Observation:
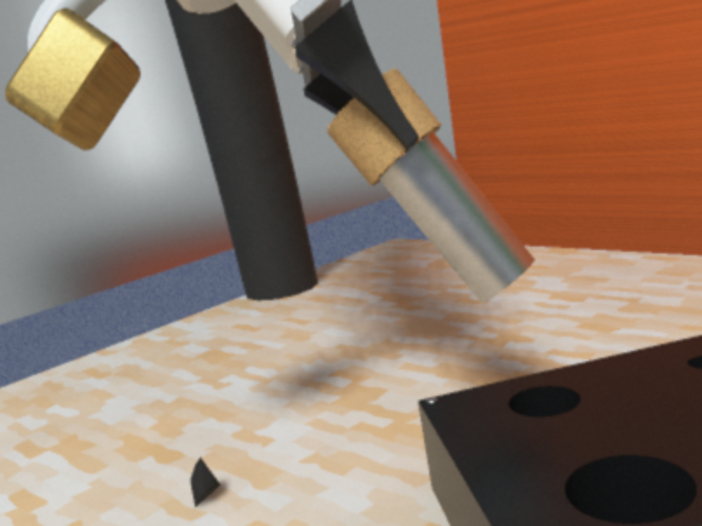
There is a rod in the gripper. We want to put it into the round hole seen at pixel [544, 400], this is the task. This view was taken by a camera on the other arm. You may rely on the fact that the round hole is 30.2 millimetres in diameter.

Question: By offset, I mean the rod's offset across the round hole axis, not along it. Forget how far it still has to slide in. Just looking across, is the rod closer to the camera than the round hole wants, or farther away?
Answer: farther away
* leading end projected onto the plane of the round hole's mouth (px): (517, 377)
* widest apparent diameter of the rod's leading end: 69 px
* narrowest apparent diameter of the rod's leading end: 9 px
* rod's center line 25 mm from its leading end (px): (470, 235)
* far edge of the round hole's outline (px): (542, 386)
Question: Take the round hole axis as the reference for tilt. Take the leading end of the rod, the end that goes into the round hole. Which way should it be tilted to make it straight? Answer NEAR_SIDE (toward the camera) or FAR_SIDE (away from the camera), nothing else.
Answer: FAR_SIDE
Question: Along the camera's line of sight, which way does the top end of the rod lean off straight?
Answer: Away from the camera
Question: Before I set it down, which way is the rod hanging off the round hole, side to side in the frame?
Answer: Left
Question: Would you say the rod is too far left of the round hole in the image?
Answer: Yes
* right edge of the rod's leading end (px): (534, 259)
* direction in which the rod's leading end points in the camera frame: [0.64, 0.75, 0.17]
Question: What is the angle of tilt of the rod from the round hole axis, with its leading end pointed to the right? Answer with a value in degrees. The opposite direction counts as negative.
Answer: 33
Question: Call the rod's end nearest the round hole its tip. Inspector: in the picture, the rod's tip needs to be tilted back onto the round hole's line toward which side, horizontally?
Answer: Left
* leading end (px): (507, 281)
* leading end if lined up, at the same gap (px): (535, 297)
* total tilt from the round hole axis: 33 degrees
